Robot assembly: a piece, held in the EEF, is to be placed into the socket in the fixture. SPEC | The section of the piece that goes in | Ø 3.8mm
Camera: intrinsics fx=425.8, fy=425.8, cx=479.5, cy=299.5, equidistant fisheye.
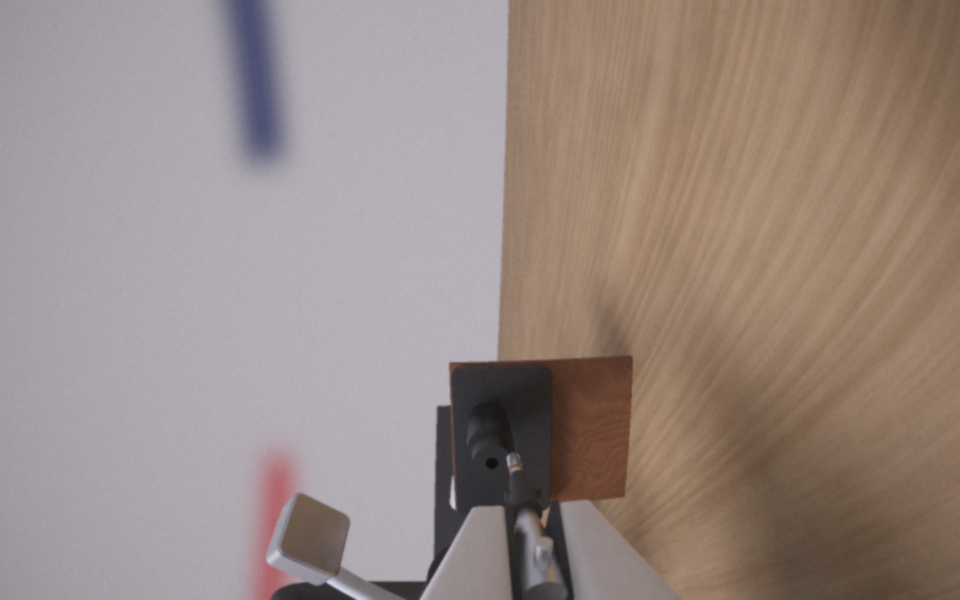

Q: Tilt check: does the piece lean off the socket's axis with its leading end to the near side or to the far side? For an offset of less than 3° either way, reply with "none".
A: near side
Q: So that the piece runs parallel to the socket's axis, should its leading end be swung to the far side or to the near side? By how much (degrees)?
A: far side, 4.5°
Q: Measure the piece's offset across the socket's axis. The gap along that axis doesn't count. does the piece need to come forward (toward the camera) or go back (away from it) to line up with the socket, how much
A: back, 5.5 mm
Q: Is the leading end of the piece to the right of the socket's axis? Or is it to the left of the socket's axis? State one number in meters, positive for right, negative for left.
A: +0.0067
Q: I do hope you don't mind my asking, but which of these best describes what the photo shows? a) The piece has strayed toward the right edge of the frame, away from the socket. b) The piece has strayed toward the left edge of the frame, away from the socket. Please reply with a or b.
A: a
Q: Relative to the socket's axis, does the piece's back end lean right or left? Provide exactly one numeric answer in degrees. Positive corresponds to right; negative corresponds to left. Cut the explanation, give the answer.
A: +0.3
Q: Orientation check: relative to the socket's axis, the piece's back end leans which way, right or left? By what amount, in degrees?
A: right, 0.3°
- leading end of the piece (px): (513, 457)
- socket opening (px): (492, 463)
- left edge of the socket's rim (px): (485, 464)
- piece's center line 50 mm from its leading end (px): (539, 569)
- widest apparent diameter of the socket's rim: 13 px
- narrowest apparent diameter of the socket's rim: 12 px
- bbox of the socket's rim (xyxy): [485, 457, 498, 469]
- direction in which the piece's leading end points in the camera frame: [-0.03, -0.11, 0.99]
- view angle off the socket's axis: 23.9°
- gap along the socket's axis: 0.0107 m
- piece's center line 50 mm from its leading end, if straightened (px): (535, 555)
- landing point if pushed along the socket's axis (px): (510, 445)
